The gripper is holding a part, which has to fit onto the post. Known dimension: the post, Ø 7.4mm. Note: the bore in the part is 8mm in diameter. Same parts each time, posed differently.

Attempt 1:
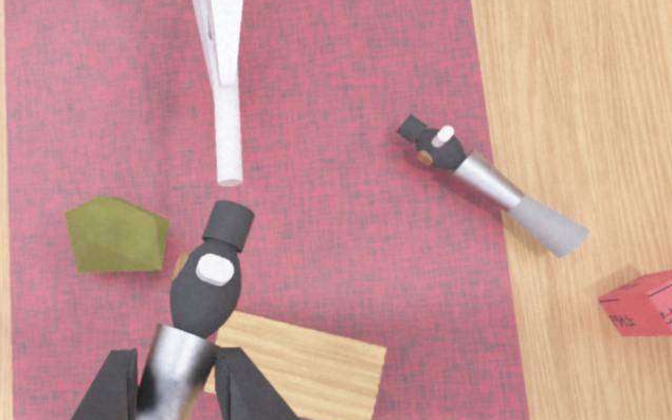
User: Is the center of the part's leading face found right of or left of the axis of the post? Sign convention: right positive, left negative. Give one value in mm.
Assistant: 1
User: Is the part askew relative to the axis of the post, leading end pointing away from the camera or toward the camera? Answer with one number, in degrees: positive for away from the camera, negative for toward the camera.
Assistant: 3.5
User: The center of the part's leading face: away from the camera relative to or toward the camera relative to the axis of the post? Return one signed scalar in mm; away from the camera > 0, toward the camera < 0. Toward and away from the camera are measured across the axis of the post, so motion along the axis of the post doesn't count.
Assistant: -12

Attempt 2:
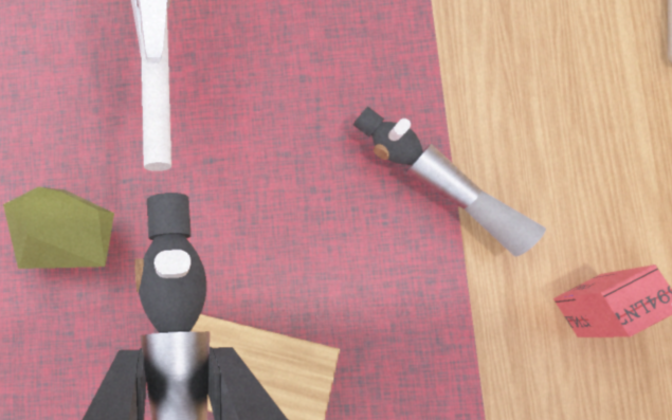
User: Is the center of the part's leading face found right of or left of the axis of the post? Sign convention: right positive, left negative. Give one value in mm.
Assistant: 3
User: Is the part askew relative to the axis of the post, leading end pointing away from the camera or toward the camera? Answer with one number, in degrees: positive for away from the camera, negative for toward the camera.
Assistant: -0.2
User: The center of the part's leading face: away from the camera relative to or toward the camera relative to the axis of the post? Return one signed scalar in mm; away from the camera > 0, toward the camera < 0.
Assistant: 3

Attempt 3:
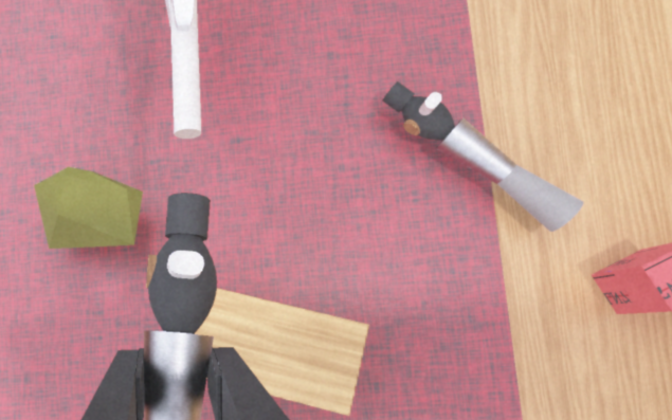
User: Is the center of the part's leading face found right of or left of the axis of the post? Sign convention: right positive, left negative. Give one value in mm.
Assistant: 0
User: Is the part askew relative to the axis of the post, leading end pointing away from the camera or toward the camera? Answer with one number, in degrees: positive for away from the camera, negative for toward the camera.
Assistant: 0.5
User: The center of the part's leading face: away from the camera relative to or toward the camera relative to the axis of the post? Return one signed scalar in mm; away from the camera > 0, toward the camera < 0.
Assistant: 2

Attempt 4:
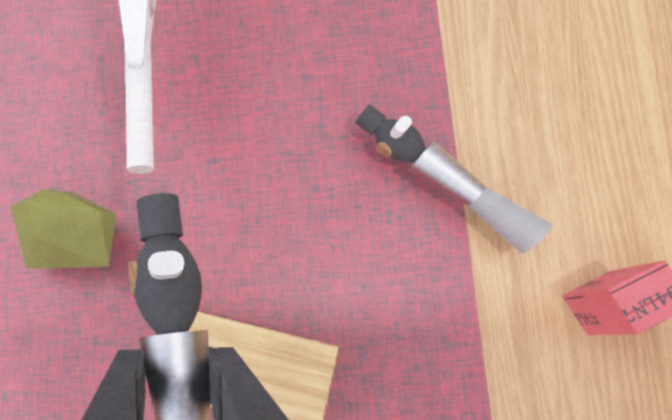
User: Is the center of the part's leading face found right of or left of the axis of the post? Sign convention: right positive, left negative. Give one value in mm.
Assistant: 4
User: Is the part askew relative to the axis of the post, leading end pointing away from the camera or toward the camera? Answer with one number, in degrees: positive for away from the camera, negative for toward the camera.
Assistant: -0.6
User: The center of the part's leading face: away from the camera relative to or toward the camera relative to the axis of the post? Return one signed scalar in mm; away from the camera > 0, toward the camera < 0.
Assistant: -2

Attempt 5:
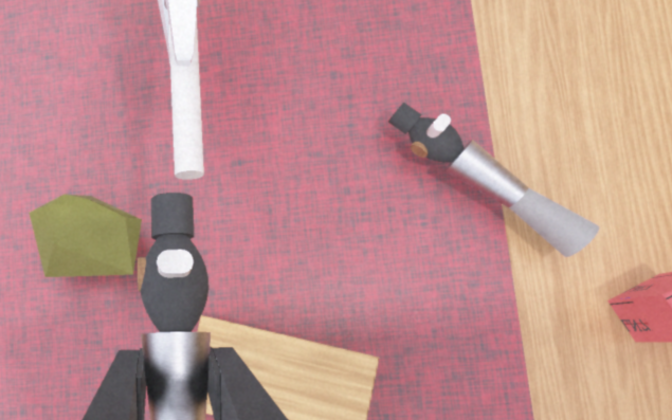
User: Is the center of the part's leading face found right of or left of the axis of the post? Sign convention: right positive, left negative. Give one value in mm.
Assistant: -5
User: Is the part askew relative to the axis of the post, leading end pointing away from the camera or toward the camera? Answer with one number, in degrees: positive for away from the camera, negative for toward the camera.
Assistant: 0.0
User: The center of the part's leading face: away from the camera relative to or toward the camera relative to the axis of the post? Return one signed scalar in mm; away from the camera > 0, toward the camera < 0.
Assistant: 10

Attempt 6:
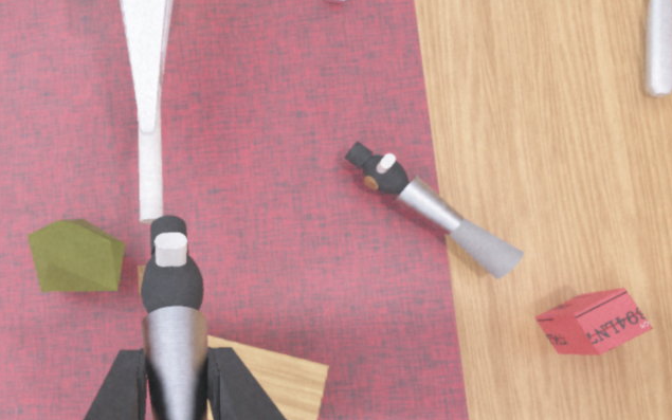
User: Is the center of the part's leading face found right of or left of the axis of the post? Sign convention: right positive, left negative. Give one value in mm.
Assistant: 5
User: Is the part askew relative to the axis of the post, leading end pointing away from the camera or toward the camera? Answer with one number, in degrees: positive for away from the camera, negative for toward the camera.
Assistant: 29.8
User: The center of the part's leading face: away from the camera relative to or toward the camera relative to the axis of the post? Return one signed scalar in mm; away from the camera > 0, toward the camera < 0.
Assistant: -3

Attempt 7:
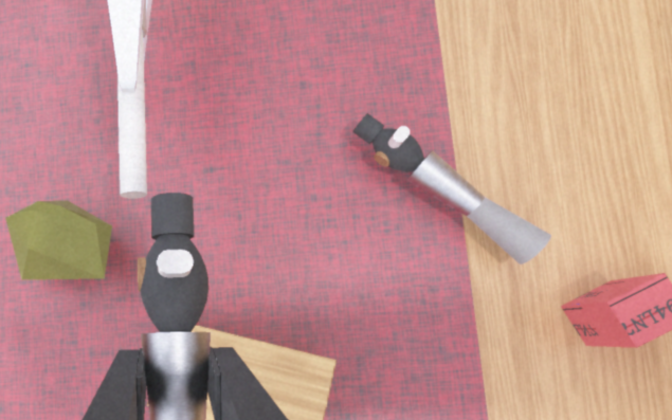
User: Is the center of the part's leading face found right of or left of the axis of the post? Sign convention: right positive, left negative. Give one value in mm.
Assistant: 11
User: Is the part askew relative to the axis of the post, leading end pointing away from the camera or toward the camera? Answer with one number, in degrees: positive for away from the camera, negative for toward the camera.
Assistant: 0.7
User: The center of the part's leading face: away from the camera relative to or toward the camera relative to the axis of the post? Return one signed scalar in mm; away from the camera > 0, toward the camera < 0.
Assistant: 0

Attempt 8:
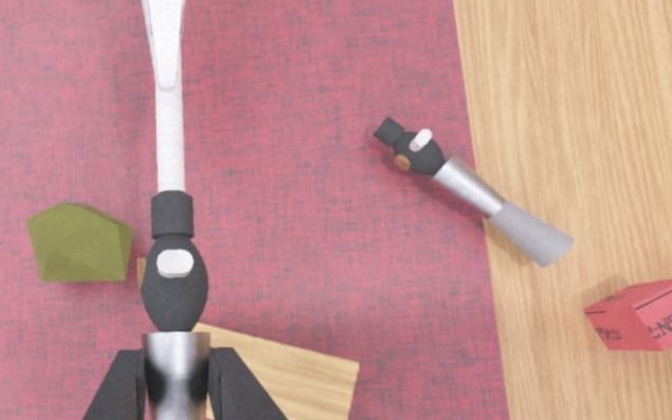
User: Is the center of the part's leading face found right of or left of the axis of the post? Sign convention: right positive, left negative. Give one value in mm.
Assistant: 0
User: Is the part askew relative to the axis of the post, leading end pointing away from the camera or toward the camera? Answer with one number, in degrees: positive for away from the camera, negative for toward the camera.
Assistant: 0.0
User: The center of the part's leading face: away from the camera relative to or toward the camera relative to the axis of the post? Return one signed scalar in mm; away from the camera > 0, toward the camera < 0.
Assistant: 0
